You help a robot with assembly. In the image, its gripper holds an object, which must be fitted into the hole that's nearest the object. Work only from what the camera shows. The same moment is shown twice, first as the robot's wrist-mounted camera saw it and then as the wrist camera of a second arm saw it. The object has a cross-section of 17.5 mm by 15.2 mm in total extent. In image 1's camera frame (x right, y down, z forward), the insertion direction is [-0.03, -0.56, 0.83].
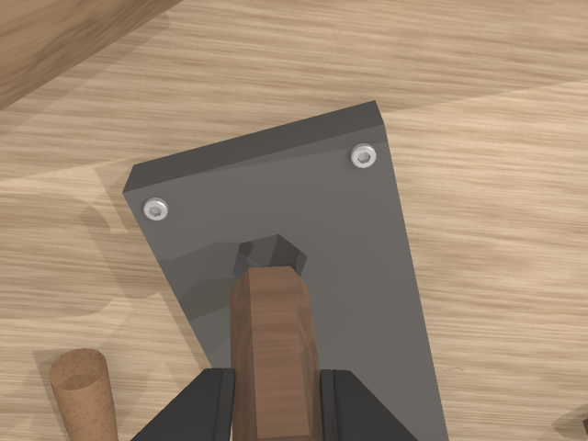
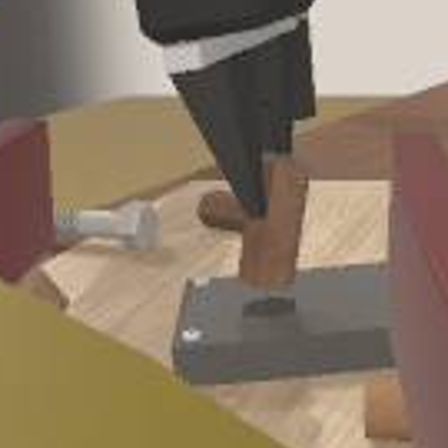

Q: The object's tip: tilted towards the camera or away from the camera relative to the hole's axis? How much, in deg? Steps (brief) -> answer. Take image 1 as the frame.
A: If it were straight, the object would be seen about 40° from end-on
It's seen about 53° from end-on
Its rear end leans 53 - 40 = 13° away from the camera, so its tip points towards the camera
Answer: 13 deg towards
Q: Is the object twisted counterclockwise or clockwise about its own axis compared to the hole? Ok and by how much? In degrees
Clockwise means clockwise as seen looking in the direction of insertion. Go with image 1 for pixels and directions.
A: 17 deg clockwise
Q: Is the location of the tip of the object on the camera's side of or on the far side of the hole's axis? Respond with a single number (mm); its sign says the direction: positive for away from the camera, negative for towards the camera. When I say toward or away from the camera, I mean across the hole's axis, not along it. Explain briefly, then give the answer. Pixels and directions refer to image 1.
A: Image 1: tip at (269, 288), hole at (269, 265)
Image 2: tip at (265, 280), hole at (269, 307)
Let g be the gap along the axis, d the offset away from image 1's camera, and s the offset to the right in image 1
s ≈ -0.1 mm
In image 1 it looks 5.1 mm out along the axis: 0.62 g + 0.79 d = 5.1
In image 2 it looks 8.0 mm out along the axis: 0.93 g - 0.11 d + 0.34 s = 8.0
Solving: g = 8.6 mm, d = -0.3 mm
Answer: -0.3
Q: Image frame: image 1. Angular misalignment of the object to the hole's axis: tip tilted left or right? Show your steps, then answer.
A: Tip at (269, 288)
30 mm back along its center line: (279, 418)
If it were straight, that would be at (268, 398)
The difference has a component of 11.3 px right
At about 5.51 px/mm, that's 11.3 / 5.51 = 2.1 mm
Its rear end leans asin(2.1 / 30) = 4° that way, so its tip points left
Answer: left
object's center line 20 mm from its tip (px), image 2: (275, 215)
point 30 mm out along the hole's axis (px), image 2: (259, 209)
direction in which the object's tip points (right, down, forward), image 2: [-0.16, 0.97, 0.20]
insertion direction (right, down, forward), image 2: [0.07, 0.97, 0.22]
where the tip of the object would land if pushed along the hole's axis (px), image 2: (268, 307)
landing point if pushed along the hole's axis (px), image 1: (269, 264)
